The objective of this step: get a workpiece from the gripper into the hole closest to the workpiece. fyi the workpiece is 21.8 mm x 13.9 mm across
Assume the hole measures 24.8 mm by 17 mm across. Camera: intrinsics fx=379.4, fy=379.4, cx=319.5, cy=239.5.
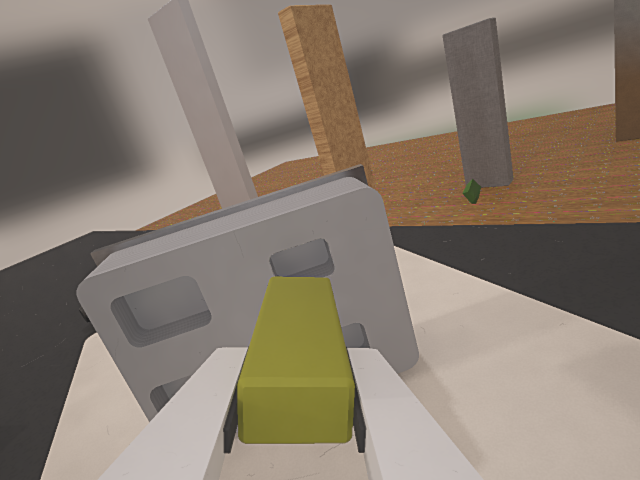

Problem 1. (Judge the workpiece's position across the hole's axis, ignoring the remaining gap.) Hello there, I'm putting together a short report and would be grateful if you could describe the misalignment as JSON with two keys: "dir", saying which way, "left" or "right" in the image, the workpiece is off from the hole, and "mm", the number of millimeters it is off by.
{"dir": "left", "mm": 4.4}

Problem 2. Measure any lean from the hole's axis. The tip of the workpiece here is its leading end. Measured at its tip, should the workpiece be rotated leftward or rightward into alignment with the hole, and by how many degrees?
Leftward, 5°

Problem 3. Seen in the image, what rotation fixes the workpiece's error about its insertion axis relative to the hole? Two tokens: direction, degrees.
anticlockwise 19

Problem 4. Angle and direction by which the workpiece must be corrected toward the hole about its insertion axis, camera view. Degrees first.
19° counterclockwise

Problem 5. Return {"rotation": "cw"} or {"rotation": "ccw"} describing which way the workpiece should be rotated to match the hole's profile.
{"rotation": "ccw"}

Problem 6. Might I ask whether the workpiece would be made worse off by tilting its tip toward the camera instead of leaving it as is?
No

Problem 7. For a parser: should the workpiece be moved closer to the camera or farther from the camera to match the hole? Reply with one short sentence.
It should be moved closer to the camera.

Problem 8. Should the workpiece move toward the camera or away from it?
toward

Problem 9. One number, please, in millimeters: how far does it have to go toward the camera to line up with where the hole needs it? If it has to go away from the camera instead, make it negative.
+1.8 mm
